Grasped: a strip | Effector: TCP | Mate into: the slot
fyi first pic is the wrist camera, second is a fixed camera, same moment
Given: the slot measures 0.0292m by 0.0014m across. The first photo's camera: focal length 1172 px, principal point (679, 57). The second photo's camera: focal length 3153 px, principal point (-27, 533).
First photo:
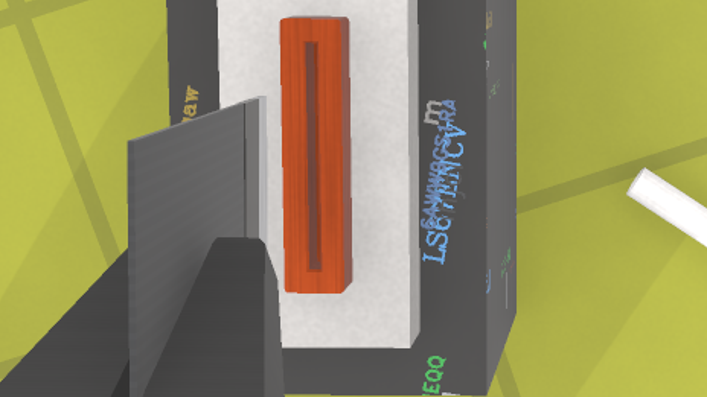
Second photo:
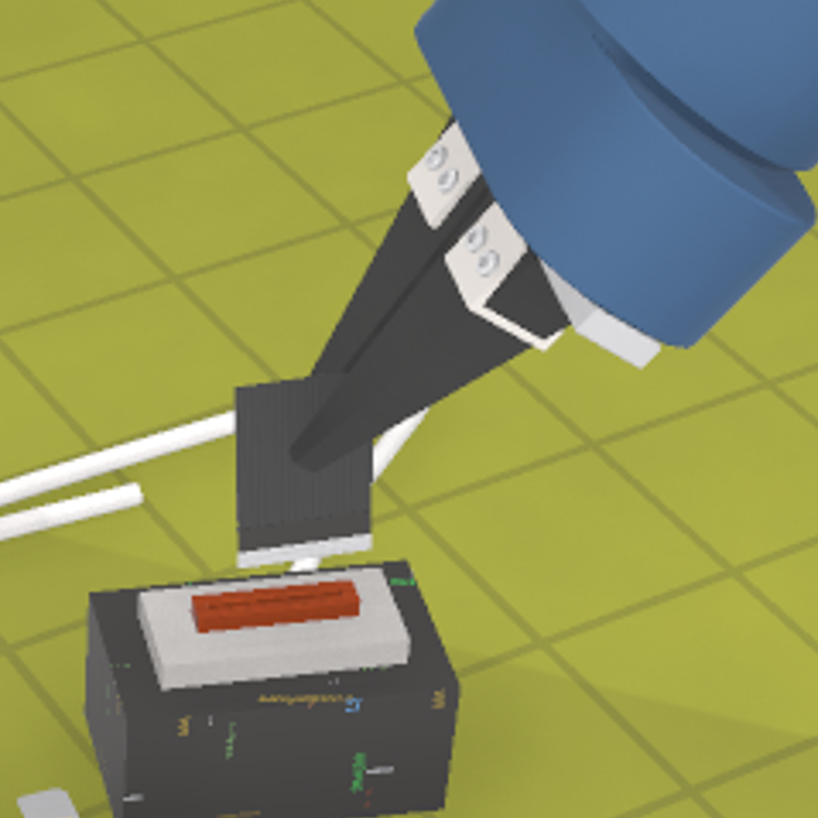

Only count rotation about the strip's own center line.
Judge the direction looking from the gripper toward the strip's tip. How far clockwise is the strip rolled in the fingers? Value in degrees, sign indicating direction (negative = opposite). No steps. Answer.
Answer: 0
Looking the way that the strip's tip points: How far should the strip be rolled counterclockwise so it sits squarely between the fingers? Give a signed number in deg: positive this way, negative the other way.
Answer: 0
